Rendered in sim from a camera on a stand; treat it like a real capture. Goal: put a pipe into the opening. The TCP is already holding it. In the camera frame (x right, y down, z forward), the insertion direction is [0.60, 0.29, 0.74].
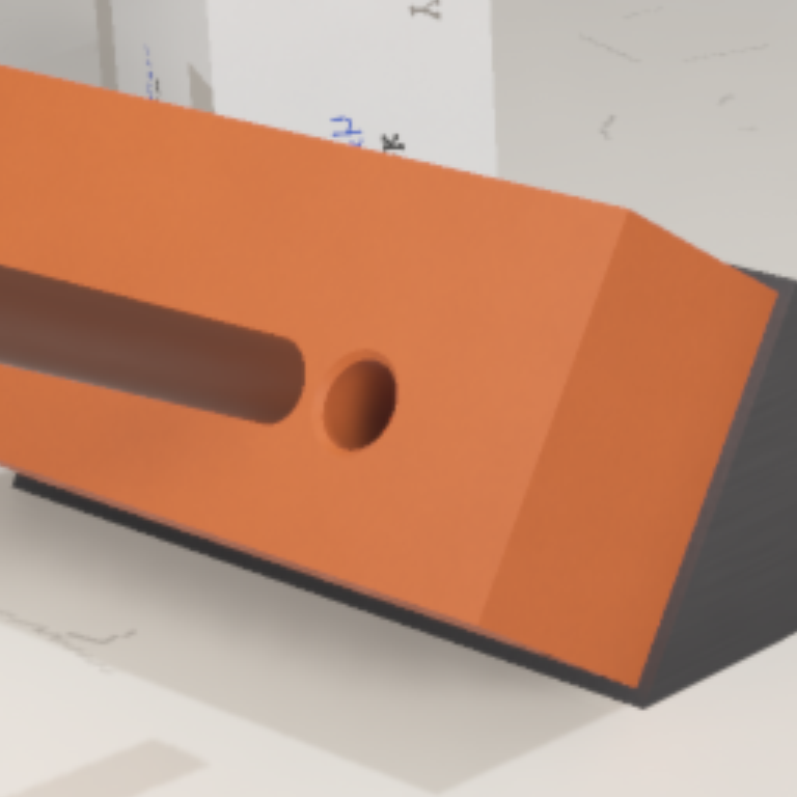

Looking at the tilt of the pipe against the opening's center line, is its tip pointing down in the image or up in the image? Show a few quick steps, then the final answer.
Tip at (273, 380)
20 mm back along its center line: (82, 334)
If it were straight, that would be at (98, 302)
The difference has a component of 35.7 px down in the image
At about 13.55 px/mm, that's 35.7 / 13.55 = 2.6 mm
Its back end leans asin(2.6 / 20) = 7° that way, so its tip points up in the image
So: Up
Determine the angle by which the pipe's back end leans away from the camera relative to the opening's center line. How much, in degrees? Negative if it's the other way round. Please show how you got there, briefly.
Tip at (273, 380)
20 mm back along its center line: (82, 334)
If it were straight, that would be at (98, 302)
The difference has a component of 3.3 px farther from the camera
At about 9.11 px/mm, that's 3.3 / 9.11 = 0.4 mm
Its back end leans asin(0.4 / 20) = 1° that way, so its tip points closer to the camera
So: 1
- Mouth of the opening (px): (354, 402)
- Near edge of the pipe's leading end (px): (302, 393)
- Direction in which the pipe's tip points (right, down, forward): [0.67, 0.17, 0.73]
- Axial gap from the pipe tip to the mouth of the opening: 10.0 mm
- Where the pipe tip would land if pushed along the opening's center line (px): (354, 416)
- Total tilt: 8°
